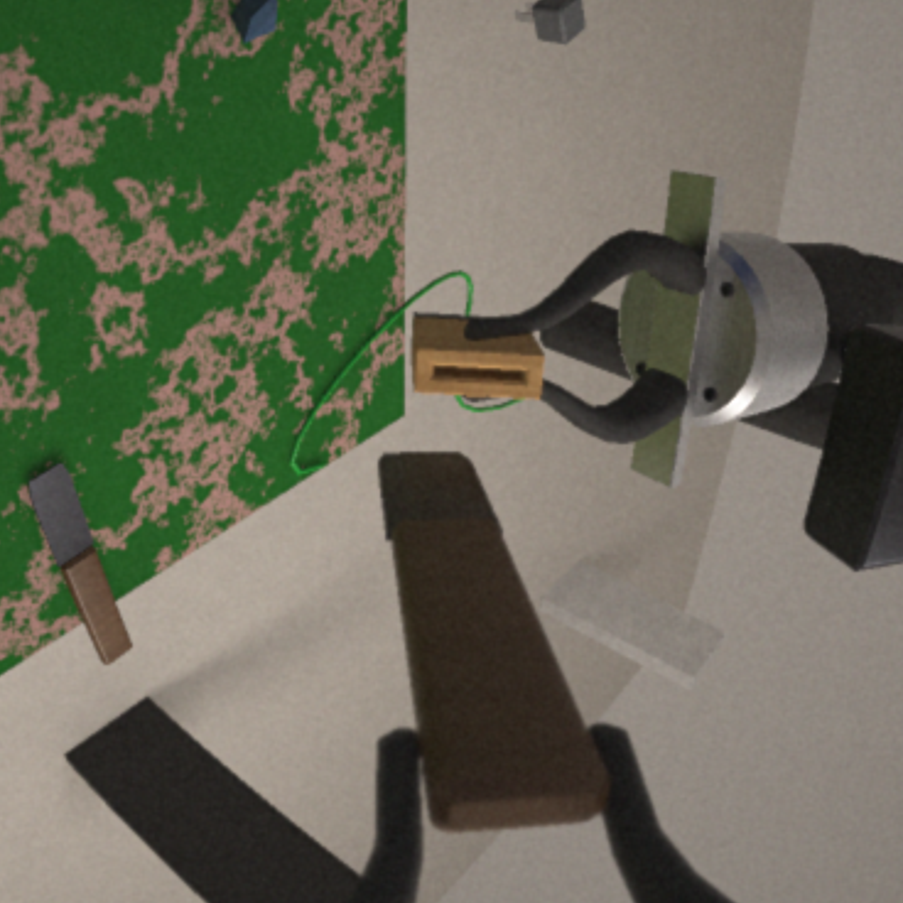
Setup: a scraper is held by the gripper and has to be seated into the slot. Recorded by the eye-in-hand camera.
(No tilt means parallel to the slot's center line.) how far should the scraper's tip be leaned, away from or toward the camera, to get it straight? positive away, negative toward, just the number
-4°
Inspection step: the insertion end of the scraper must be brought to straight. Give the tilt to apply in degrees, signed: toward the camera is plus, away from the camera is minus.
4°
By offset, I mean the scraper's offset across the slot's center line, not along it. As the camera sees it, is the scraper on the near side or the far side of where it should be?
the far side
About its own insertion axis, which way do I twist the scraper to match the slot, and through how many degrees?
Clockwise, through 3 degrees.
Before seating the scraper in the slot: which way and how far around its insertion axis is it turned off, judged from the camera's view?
counterclockwise 3°
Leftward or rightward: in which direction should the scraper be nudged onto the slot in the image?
Rightward
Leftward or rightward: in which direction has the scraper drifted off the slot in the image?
Leftward
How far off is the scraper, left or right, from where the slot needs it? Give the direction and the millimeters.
17.0 mm left
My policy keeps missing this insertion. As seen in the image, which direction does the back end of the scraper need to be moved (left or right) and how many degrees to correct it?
Left, 4 degrees
